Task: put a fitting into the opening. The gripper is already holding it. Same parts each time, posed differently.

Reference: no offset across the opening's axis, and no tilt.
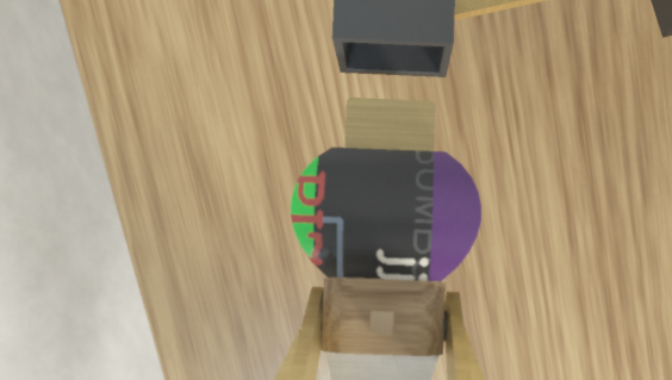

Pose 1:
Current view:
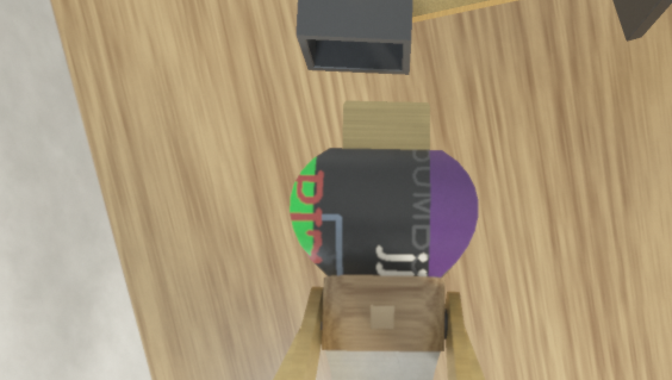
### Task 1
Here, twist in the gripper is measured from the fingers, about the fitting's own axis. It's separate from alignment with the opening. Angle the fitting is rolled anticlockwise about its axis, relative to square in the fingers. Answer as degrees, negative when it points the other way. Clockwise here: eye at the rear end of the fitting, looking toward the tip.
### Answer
0

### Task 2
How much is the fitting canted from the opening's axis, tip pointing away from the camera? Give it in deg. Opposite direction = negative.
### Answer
2

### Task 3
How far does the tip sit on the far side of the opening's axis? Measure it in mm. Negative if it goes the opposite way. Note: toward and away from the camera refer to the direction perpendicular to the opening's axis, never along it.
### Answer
-3.6

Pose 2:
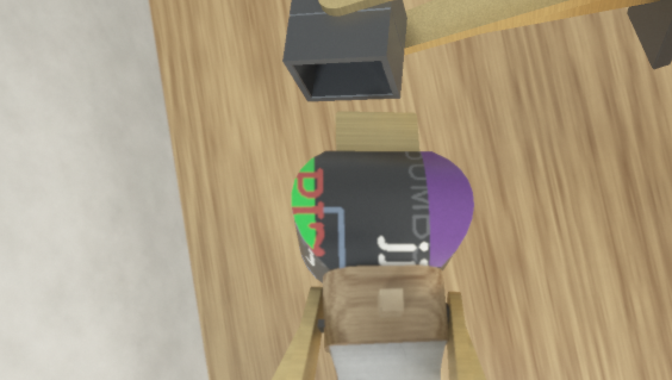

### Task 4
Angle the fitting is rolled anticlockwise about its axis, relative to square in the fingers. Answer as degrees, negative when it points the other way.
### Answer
-5

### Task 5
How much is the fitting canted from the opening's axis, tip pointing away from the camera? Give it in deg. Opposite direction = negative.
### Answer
3

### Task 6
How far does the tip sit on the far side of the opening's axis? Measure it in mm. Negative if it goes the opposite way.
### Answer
-2.0

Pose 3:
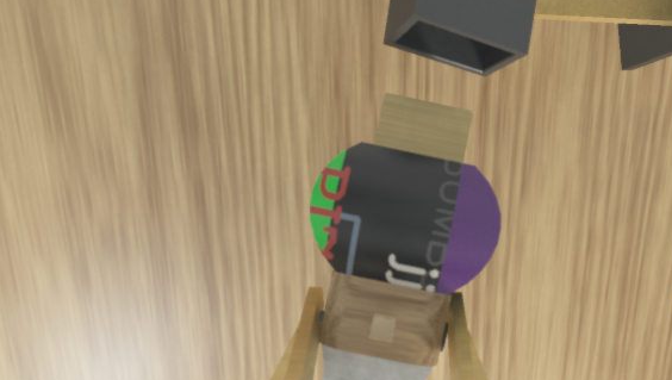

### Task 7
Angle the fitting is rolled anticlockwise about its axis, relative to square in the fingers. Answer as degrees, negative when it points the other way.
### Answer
0

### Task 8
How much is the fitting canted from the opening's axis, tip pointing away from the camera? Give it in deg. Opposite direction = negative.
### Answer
0

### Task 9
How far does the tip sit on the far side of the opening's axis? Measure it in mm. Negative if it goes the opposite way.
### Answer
5.1

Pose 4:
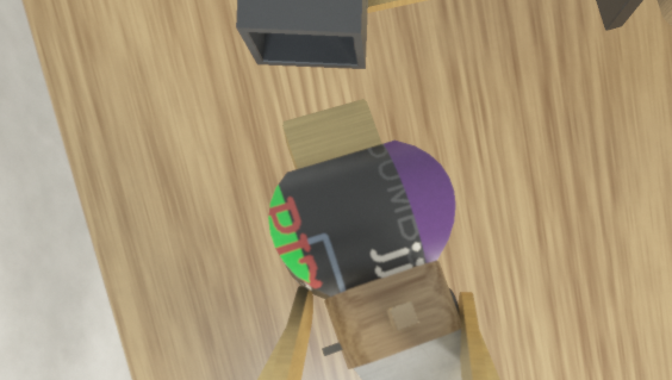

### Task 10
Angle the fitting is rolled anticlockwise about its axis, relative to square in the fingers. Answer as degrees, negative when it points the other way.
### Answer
-7

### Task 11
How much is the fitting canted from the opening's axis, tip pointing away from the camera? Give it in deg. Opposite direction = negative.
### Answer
5

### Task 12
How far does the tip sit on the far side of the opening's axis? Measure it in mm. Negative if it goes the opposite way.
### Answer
2.6

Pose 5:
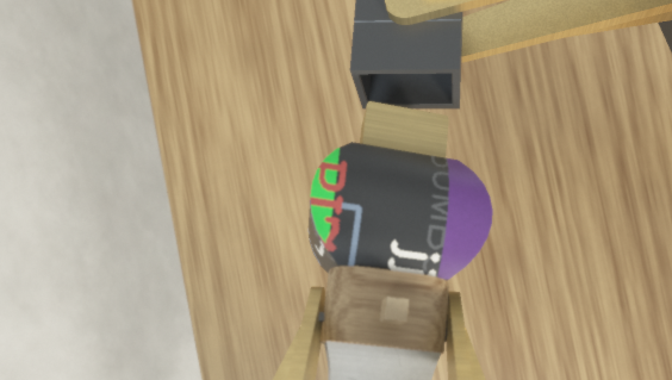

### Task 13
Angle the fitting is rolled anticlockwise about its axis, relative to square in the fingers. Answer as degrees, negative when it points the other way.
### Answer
-10

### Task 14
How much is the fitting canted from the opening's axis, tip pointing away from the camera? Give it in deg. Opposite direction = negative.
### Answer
-1

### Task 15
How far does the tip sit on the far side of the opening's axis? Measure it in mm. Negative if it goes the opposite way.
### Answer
-2.8

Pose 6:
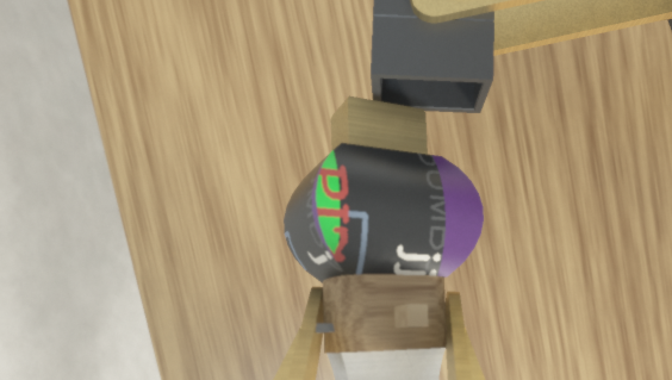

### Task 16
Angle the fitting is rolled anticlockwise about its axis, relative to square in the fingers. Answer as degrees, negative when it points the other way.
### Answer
-26

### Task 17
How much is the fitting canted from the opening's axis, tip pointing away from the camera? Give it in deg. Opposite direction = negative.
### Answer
0

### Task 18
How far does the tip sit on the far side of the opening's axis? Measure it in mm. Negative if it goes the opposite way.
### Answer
4.3

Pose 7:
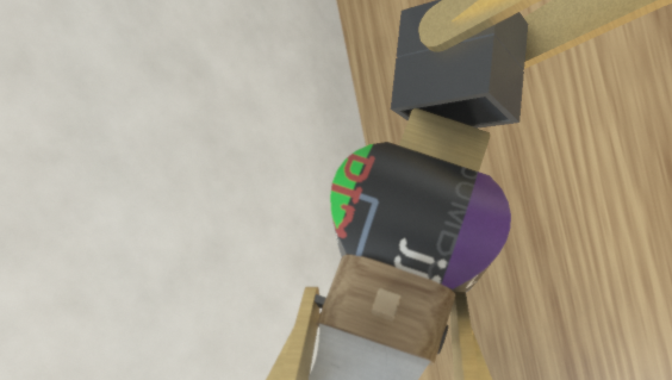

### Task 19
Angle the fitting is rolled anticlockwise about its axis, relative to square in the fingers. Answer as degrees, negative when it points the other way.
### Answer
-2

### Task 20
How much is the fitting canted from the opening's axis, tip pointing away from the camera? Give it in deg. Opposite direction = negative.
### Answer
10

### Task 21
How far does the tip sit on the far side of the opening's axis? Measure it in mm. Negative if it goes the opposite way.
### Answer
2.3
